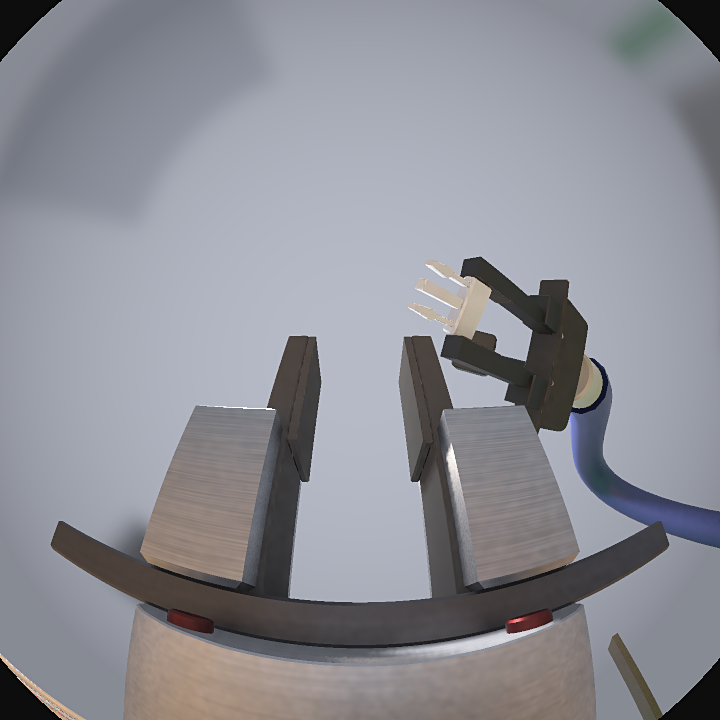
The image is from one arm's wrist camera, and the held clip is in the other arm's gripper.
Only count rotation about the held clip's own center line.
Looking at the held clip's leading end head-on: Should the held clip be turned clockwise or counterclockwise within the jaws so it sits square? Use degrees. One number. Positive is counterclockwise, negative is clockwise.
14
